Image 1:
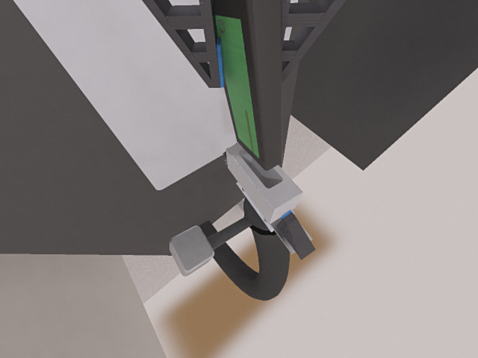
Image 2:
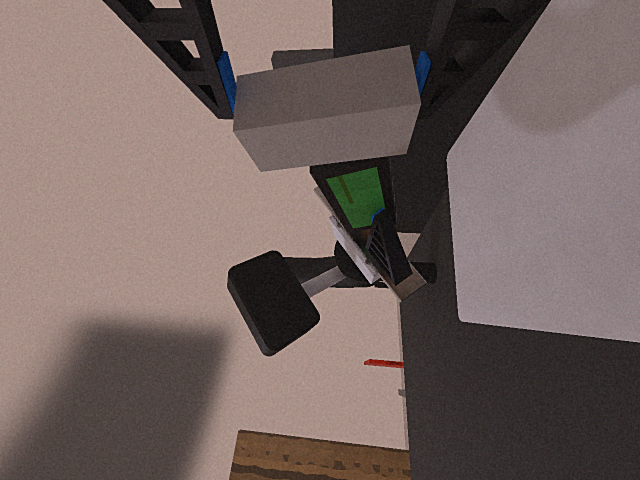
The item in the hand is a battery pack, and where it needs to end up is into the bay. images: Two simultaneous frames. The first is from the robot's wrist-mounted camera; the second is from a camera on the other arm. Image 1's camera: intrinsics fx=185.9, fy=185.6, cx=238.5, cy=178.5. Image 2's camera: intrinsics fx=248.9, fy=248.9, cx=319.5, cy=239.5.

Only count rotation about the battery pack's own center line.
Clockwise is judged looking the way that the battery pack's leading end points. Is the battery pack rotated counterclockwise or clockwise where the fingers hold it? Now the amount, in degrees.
counterclockwise, 30.1°
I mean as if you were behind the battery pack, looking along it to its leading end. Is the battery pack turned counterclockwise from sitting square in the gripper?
yes
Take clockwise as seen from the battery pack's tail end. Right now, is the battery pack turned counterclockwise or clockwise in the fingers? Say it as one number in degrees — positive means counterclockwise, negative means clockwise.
30.1
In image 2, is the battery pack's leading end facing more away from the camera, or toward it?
toward
